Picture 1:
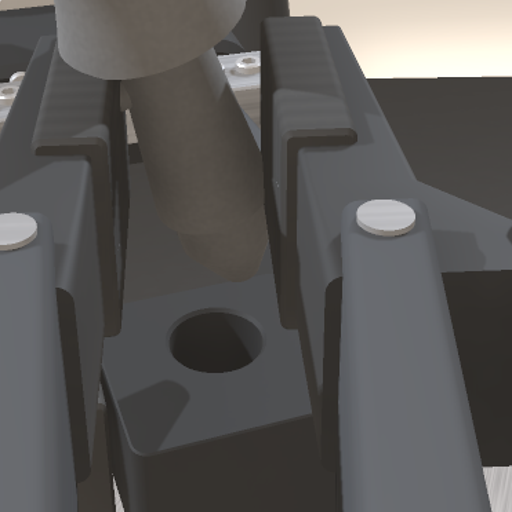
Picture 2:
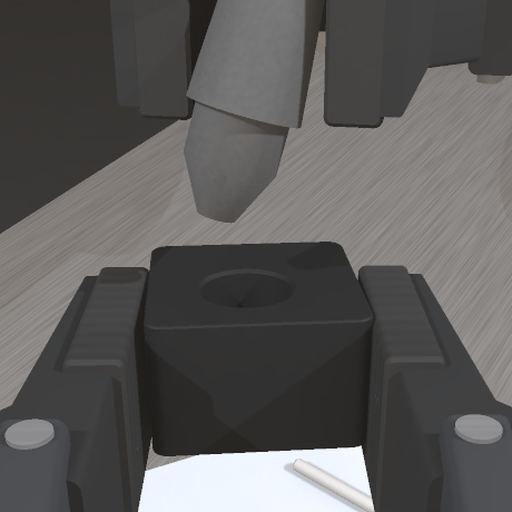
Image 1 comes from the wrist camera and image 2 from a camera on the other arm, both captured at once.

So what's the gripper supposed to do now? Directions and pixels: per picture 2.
Swing the held insert's rear end 15.9° to the left and 5.9° nearer to the camera, pivoting on its tip. Shift the held insert 3.8 mm to the right and 0.7 mm further from the camera. Then slide it straight in.
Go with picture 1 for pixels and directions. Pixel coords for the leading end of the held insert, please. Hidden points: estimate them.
[240, 267]
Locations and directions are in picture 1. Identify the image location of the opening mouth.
[215, 338]
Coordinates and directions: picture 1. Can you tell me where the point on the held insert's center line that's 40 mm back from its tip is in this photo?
[151, 19]
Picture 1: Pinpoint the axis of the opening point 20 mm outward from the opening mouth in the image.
[212, 213]
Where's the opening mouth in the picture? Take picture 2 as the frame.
[246, 287]
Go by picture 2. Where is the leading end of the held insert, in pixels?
[216, 216]
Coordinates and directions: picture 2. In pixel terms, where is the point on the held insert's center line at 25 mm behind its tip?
[267, 19]
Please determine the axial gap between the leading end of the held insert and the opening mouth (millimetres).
10.4 mm
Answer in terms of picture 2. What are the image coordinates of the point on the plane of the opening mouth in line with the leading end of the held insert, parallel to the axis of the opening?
[218, 289]
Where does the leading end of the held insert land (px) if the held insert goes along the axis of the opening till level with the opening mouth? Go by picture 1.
[241, 330]
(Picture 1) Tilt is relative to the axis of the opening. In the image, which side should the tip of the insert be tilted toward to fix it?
Left
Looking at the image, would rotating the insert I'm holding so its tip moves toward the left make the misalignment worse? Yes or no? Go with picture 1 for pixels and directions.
No
